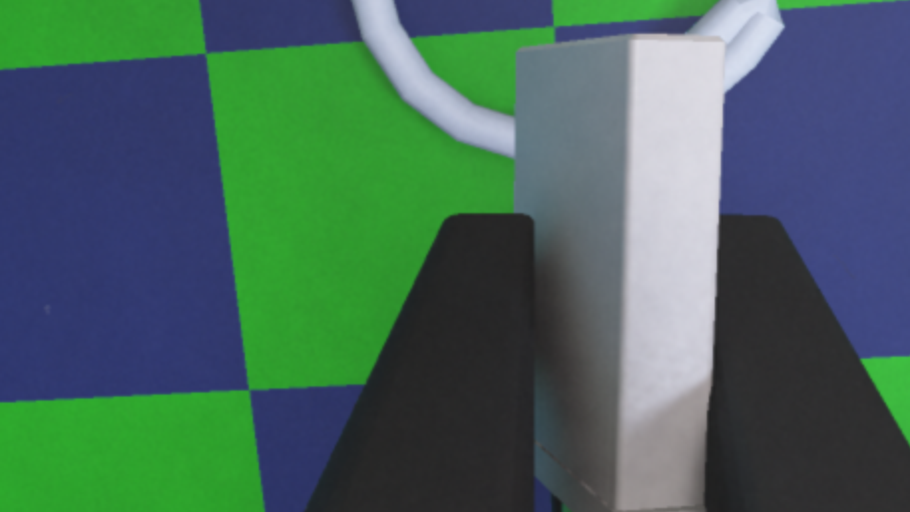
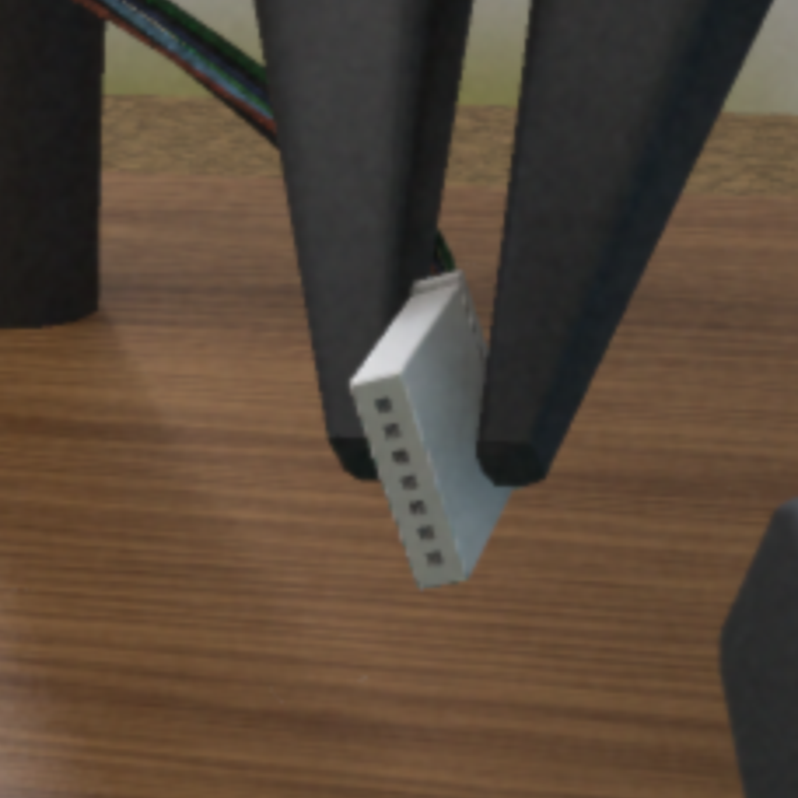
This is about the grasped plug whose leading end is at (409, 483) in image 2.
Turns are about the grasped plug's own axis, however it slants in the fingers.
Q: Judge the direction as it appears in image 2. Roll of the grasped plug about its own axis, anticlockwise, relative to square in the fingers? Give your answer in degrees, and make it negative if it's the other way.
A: 16

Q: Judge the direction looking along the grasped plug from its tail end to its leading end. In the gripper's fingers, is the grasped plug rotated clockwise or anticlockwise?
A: Clockwise
